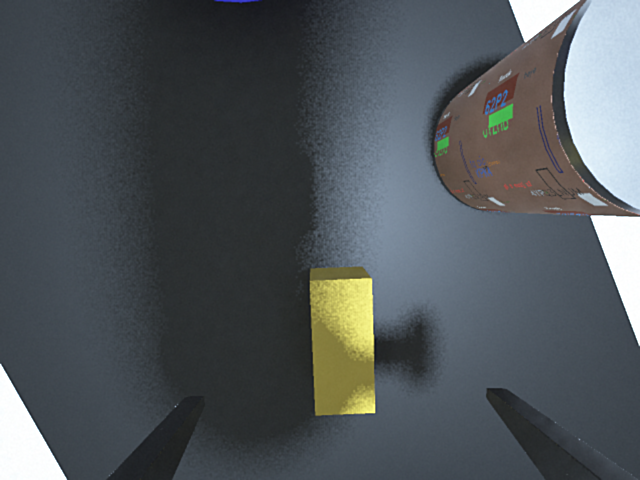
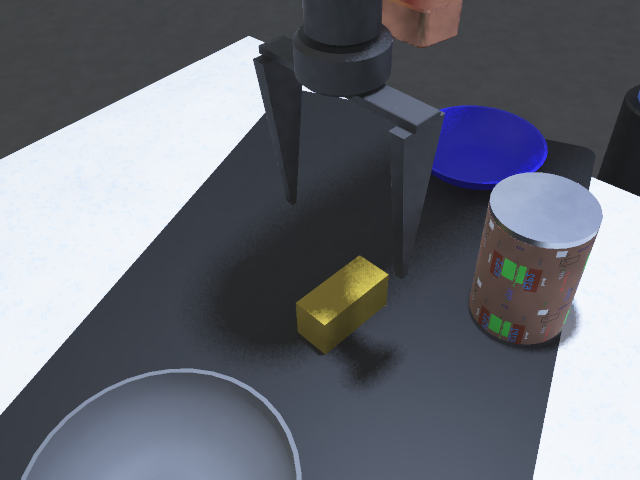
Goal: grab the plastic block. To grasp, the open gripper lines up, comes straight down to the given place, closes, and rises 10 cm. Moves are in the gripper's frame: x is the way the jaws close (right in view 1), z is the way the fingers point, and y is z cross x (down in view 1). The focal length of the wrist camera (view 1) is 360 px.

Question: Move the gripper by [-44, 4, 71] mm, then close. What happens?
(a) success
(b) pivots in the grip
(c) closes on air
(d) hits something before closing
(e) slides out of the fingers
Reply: d
